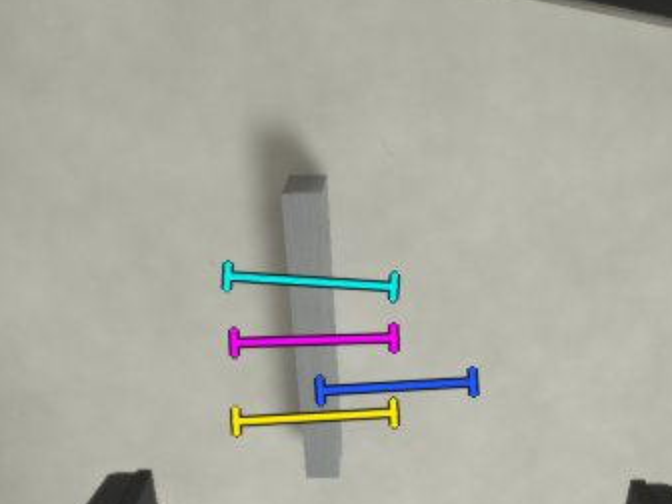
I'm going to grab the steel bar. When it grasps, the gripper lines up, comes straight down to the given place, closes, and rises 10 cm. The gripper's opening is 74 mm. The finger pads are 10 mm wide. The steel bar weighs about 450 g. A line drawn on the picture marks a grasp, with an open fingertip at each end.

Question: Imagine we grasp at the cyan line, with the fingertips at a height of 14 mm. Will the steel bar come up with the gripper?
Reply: Yes.
